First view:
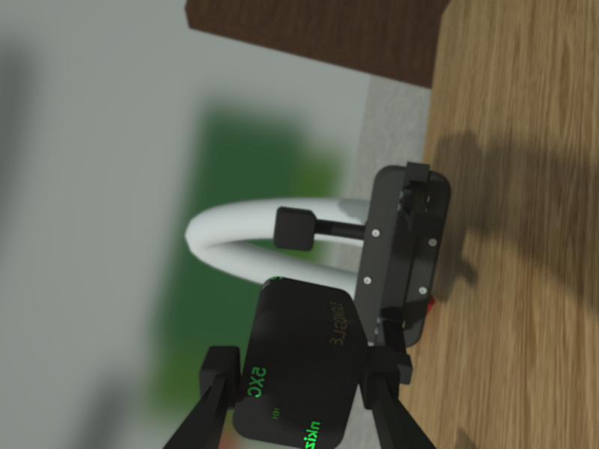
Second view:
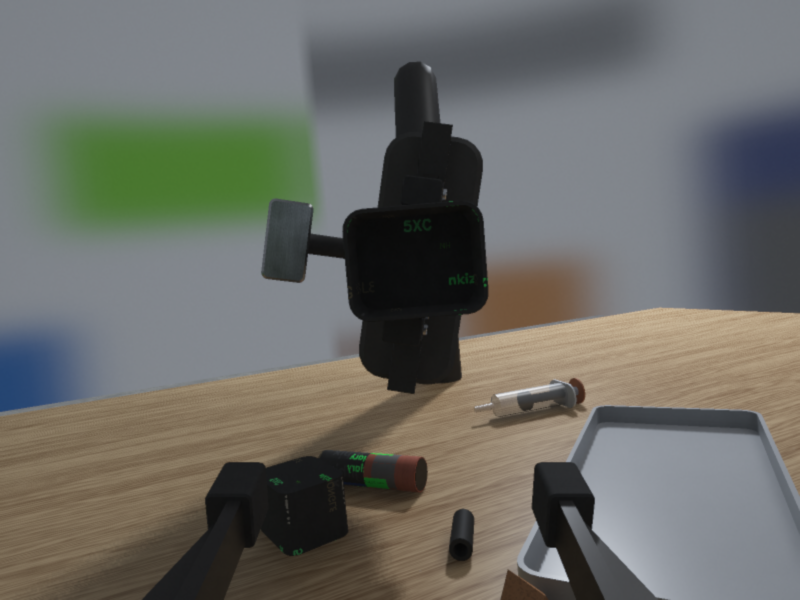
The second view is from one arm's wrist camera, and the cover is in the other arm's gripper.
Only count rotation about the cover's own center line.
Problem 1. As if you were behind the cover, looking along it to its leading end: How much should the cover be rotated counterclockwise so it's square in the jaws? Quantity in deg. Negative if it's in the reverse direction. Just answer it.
13

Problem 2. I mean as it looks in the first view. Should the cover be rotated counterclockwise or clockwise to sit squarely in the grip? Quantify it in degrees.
counterclockwise, 13°

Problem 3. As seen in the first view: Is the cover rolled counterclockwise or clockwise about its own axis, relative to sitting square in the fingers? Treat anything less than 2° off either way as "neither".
clockwise

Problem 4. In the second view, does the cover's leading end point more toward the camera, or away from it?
toward
